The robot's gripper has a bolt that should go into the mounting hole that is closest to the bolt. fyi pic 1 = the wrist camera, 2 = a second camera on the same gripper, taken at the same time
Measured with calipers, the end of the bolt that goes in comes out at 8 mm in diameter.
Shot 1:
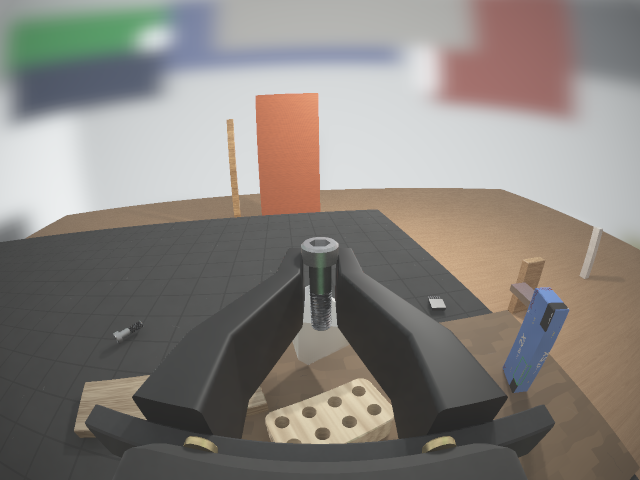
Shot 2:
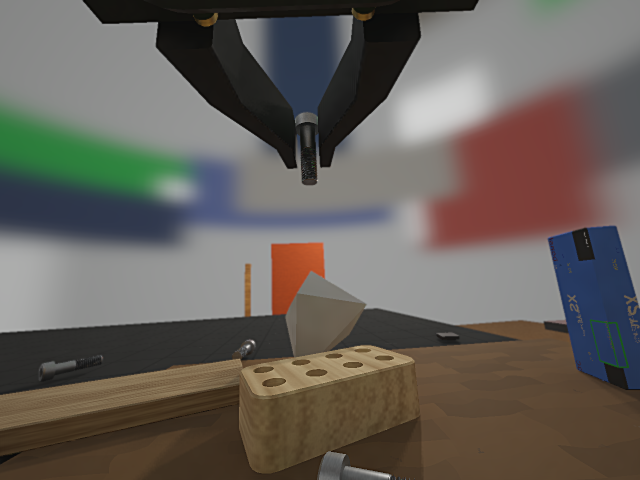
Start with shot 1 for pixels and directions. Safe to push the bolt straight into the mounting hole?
Yes. It's lined up and straight, so guide it straight in.
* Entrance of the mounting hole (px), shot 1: [322, 433]
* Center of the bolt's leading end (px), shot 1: [321, 325]
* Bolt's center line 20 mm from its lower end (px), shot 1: [320, 280]
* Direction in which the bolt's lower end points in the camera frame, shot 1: [0.02, 0.93, 0.37]
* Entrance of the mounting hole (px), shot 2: [316, 372]
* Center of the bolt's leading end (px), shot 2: [309, 182]
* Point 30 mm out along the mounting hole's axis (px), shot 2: [313, 298]
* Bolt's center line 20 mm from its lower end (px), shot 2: [308, 144]
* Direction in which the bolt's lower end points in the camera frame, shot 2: [0.05, 0.98, -0.19]
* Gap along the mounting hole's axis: 84.4 mm
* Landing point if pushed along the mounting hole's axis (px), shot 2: [317, 372]
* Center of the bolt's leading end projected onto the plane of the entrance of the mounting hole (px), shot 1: [323, 433]
